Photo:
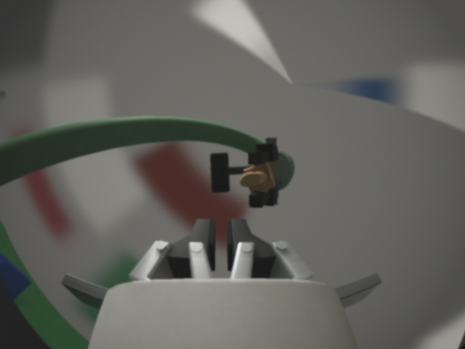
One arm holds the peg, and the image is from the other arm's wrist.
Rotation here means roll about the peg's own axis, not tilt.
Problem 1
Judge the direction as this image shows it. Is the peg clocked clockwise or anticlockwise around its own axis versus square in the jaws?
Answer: anticlockwise
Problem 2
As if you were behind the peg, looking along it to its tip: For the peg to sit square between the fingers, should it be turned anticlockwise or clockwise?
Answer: anticlockwise
